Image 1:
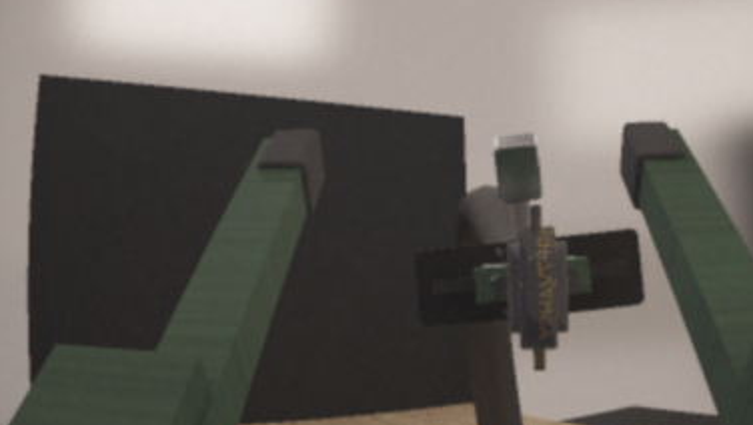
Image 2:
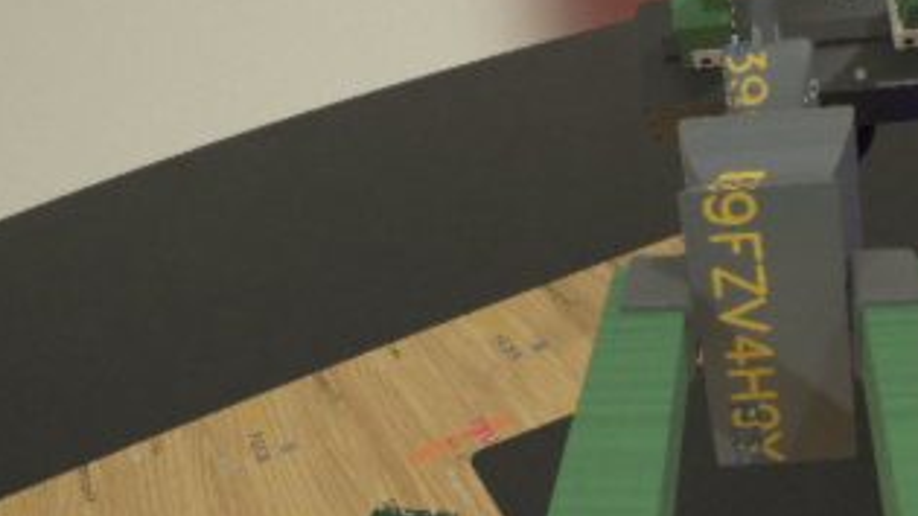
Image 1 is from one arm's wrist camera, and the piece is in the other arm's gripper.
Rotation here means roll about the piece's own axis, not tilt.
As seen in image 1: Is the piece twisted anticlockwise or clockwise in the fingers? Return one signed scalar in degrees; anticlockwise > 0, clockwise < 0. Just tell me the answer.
-4
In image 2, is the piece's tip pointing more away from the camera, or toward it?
Away
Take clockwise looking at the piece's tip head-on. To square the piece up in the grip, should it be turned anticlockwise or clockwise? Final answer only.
Anticlockwise
